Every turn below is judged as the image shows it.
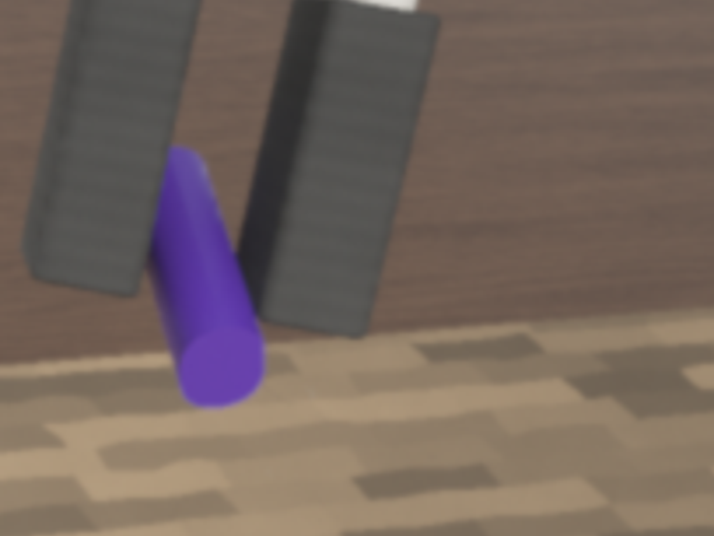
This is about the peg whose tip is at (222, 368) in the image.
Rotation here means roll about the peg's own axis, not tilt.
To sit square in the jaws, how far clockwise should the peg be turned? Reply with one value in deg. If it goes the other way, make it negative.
12

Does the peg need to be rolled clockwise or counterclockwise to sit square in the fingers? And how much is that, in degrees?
Clockwise, 12°
